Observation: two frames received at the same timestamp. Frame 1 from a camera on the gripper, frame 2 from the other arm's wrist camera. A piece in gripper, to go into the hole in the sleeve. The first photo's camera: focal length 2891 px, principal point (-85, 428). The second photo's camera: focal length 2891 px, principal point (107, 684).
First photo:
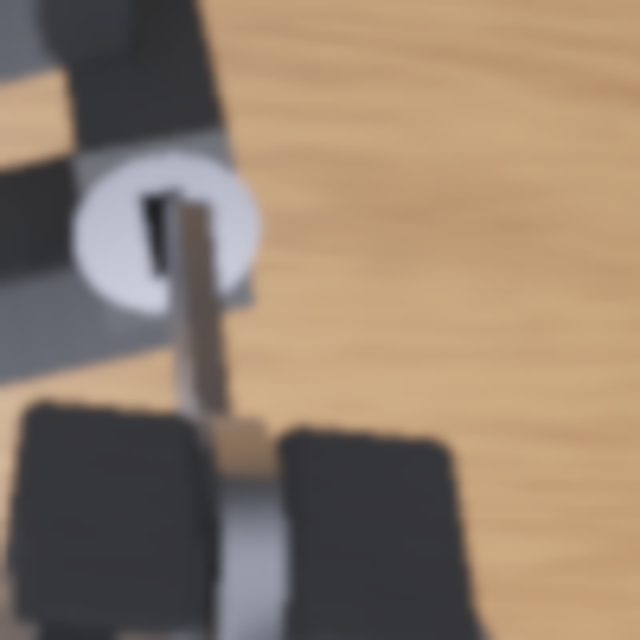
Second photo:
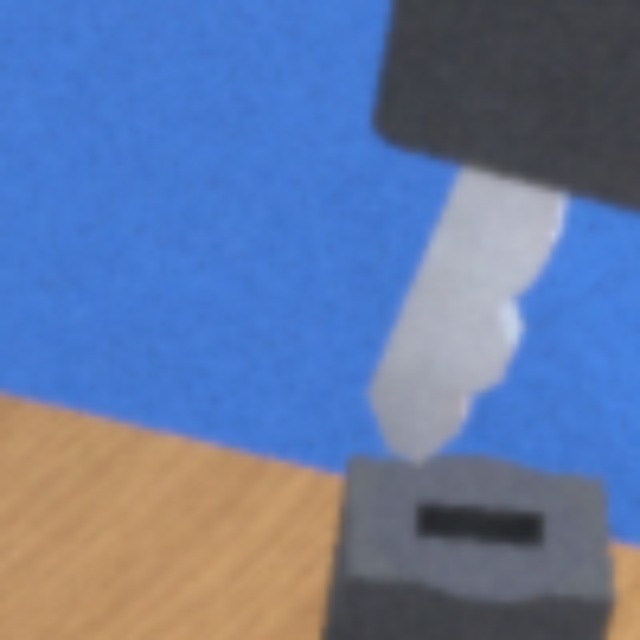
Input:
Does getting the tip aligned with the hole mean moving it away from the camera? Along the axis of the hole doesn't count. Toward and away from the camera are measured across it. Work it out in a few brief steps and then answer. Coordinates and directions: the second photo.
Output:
The second photo: tip at (409, 444), hole at (479, 525)
The first photo: tip at (184, 207), hole at (167, 233)
Let g be the gap along the axis, d the offset away from the second photo's camera, and s the offset to the right in the second photo
s ≈ -4.5 mm
In the second photo it looks 3.5 mm out along the axis: 0.78 g + 0.63 d + 0.01 s = 3.5
In the first photo it looks 1.4 mm across the axis (right is positive): 0.99 d - 0.14 s = 1.4
Solving: g = 3.9 mm, d = 0.8 mm
So: No
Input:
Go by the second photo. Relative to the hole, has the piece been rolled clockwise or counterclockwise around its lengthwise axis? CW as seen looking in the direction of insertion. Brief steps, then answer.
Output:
Across its tip, its midline runs from (393, 437) to (426, 451)
Matched to the hole, that would run from (393, 440) to (426, 448)
So it's rolled about 16° clockwise
So: Clockwise
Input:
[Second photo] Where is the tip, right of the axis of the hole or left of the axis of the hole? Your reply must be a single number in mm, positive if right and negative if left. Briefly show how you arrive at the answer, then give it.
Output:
Tip at (409, 444), hole at (479, 525)
Gap along the axis ≈ 4.0 mm
Pushed straight in, it lands at (399, 502)
Its miss has a component of 82.6 px left
Scale that way ≈ 18.53 px/mm
Offset = 82.6 / 18.53 = 4.5 mm
So: -4.5
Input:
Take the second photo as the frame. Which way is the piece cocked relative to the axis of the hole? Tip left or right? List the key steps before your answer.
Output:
Tip at (409, 444)
10 mm back along its center line: (471, 304)
If it were straight, that would be at (436, 291)
The difference has a component of 37.1 px right
At about 19.67 px/mm, that's 37.1 / 19.67 = 1.9 mm
Its back end leans asin(1.9 / 10) = 11° that way, so its tip points left
So: Left
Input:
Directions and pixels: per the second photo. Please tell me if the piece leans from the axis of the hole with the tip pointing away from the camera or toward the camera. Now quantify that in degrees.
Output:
2 degrees away
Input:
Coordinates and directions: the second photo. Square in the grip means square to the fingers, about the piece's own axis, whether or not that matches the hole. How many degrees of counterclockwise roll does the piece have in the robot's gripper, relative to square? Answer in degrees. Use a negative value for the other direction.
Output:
0
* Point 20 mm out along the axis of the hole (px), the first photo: (198, 408)
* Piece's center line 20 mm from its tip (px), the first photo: (204, 434)
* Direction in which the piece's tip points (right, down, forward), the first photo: [0.00, -0.73, 0.68]
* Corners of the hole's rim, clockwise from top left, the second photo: (414, 501), (542, 513), (545, 549), (415, 537)
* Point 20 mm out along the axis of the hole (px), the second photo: (541, 215)
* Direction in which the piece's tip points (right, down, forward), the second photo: [-0.24, 0.65, 0.72]
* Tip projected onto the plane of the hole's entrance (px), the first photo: (178, 175)
